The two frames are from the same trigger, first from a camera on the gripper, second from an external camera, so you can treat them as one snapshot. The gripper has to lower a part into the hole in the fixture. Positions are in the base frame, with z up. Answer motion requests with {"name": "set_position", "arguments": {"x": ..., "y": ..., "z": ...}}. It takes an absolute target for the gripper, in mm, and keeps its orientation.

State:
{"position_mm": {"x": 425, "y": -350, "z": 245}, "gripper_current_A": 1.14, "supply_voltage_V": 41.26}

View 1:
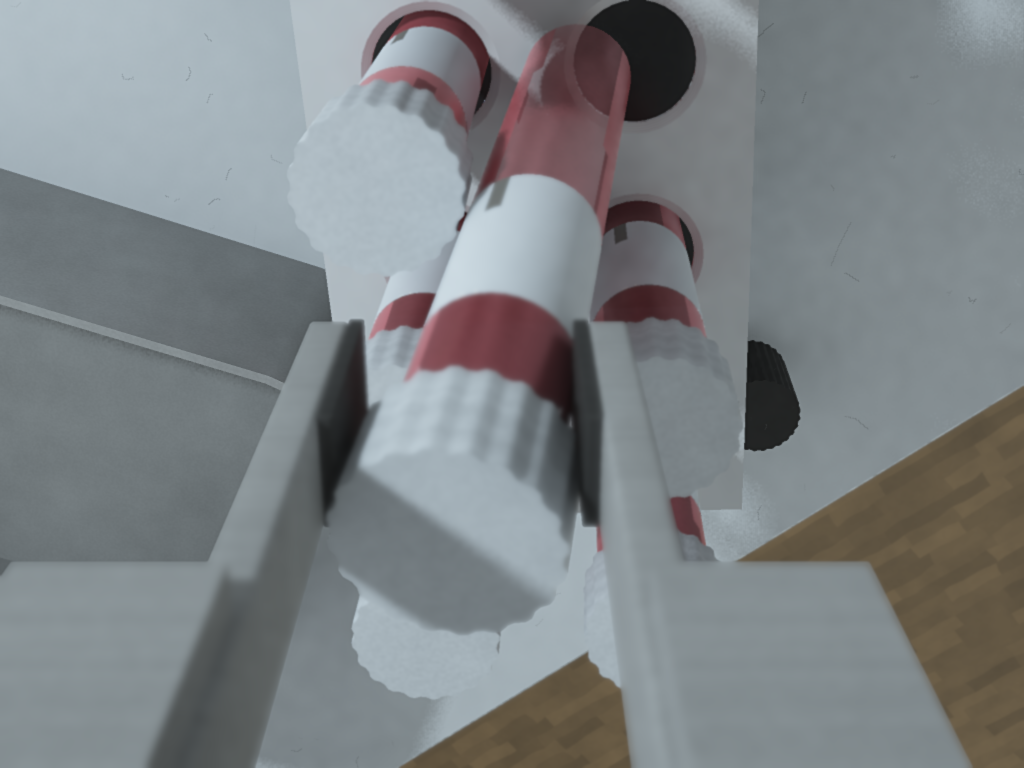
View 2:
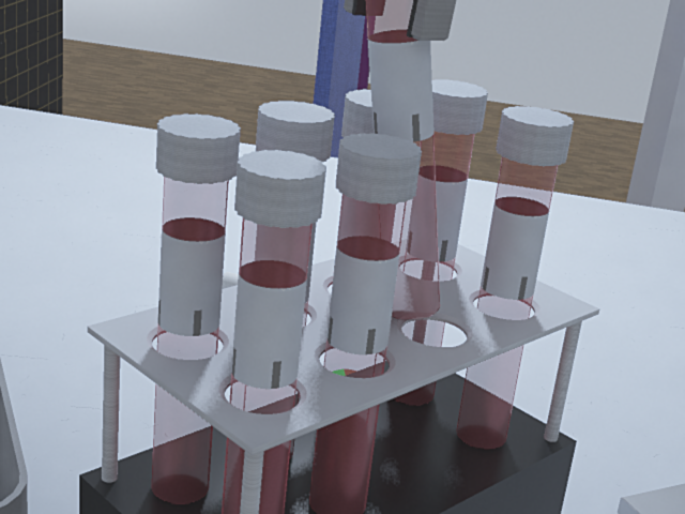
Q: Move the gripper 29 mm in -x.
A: {"name": "set_position", "arguments": {"x": 396, "y": -350, "z": 245}}
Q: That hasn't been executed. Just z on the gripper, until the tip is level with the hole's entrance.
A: {"name": "set_position", "arguments": {"x": 425, "y": -350, "z": 242}}
